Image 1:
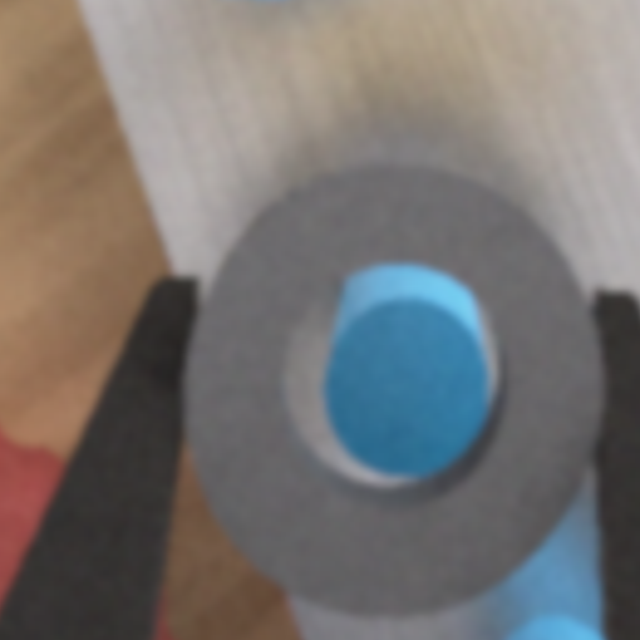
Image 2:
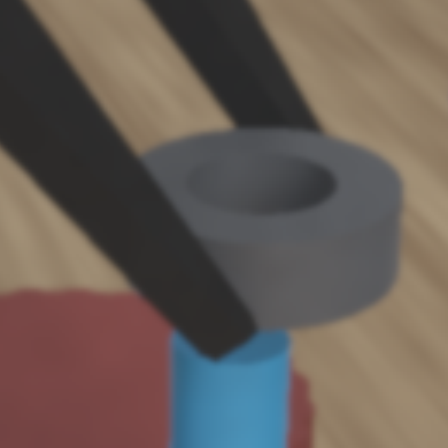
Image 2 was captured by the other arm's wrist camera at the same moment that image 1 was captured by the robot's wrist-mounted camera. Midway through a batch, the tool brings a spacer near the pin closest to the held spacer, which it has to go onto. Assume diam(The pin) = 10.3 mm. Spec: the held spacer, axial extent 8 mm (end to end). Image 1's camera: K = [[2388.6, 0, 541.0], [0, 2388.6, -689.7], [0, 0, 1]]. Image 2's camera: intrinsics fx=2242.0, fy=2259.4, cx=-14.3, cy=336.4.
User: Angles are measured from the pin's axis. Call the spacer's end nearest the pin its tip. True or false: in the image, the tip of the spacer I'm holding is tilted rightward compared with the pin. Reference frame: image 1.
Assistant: False
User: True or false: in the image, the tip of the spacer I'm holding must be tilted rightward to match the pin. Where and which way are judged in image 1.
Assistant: True
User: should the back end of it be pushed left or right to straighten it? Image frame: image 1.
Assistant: left
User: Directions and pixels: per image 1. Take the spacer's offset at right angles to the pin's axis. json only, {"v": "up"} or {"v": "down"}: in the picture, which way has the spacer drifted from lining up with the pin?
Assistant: {"v": "up"}
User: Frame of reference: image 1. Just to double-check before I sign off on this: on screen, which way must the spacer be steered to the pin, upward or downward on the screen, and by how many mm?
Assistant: Downward, 2.0 mm
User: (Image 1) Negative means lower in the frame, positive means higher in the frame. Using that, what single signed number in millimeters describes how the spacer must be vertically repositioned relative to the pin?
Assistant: -2.0 mm
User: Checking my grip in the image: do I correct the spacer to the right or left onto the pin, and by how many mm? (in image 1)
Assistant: Right, 1.0 mm
